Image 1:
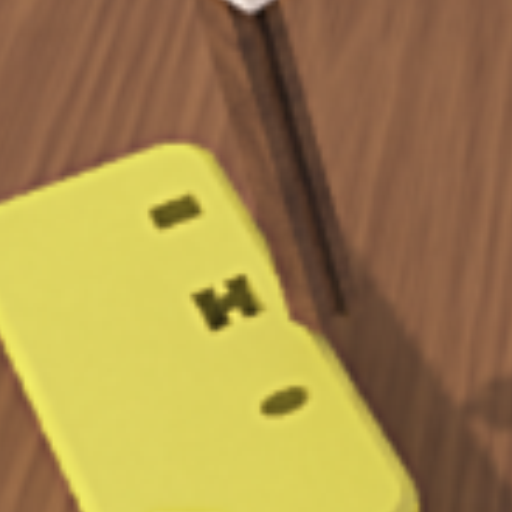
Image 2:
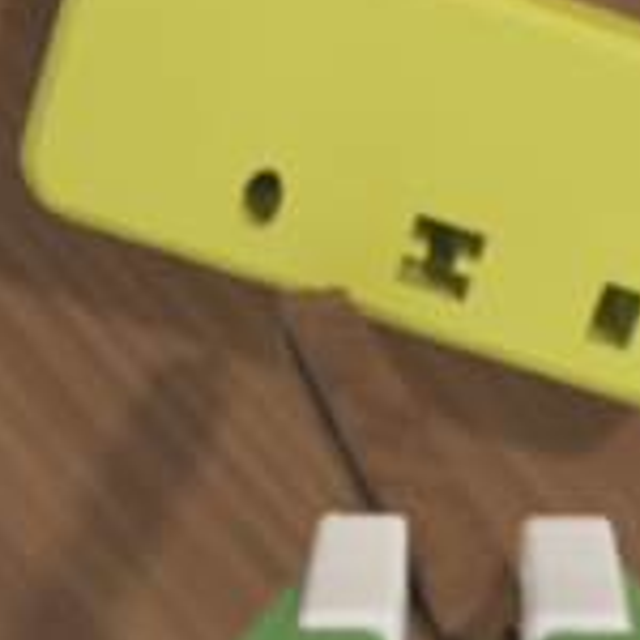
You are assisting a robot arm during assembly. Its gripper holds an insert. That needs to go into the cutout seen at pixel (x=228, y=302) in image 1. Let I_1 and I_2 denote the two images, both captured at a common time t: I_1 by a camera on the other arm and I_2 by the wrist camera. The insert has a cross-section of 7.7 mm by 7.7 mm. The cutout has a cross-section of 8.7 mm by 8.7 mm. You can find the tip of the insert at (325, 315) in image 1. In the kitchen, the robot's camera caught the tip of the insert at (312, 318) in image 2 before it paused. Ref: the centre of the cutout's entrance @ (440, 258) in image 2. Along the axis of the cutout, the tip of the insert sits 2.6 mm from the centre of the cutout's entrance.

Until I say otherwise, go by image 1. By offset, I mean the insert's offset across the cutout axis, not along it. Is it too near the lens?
Yes
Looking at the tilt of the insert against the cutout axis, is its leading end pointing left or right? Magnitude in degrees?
Right, 1.9°
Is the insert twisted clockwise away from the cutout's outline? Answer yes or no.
No
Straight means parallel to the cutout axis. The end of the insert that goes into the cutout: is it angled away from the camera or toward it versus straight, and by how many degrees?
Toward the camera, 16.5°
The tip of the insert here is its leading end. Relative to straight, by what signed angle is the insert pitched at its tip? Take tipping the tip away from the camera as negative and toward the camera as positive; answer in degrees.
+16.5°
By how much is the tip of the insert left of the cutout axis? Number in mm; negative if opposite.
-13
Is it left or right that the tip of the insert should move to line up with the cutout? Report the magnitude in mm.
Left, 13 mm
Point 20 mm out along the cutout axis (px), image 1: (201, 210)
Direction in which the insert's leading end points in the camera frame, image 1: [0.10, 0.81, 0.58]
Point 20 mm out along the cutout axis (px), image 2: (443, 308)
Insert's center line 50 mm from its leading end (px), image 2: (427, 532)
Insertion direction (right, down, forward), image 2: [-0.03, -0.30, 0.95]
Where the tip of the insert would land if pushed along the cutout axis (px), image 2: (313, 312)
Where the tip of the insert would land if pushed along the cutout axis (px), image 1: (328, 326)
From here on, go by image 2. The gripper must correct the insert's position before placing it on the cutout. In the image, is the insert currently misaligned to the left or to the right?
To the left
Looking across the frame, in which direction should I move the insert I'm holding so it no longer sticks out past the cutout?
To the right.
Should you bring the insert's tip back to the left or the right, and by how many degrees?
The right, 15.5°
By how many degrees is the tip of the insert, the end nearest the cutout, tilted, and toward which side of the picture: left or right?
15.5° to the left
